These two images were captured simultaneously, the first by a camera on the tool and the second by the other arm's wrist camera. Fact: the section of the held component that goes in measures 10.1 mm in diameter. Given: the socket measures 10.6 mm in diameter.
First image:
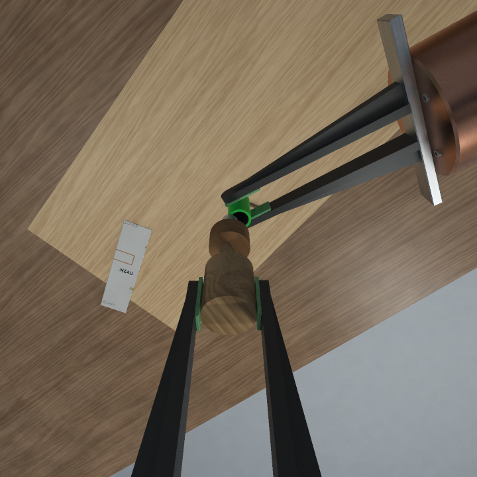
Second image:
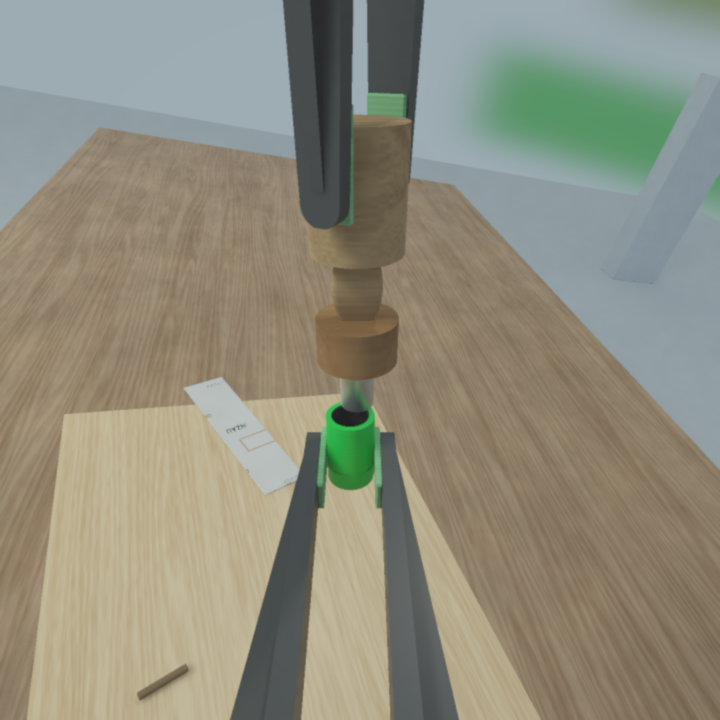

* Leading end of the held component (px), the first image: (229, 221)
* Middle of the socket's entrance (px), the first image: (239, 219)
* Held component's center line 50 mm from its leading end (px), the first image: (229, 273)
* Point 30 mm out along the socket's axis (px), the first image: (240, 248)
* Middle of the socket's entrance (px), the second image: (350, 414)
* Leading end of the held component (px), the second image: (357, 402)
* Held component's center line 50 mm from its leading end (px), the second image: (357, 242)
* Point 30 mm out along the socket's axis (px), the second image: (349, 324)
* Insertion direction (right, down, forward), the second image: [0.00, 0.86, 0.52]
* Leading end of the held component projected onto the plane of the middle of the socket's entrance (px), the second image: (357, 403)
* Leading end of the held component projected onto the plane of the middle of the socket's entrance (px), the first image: (229, 221)

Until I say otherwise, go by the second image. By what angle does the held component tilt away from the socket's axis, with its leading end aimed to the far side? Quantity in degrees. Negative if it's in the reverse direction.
0

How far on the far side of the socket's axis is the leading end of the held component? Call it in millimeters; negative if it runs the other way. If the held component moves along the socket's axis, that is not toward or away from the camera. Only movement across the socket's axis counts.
5.8

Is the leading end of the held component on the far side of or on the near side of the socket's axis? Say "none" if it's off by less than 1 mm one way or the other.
Far side

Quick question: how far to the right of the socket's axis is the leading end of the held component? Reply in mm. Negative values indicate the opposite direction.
2.1

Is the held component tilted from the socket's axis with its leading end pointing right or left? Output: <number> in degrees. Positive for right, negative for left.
0

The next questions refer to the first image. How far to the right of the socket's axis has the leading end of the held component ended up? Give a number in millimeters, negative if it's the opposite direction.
-6.1
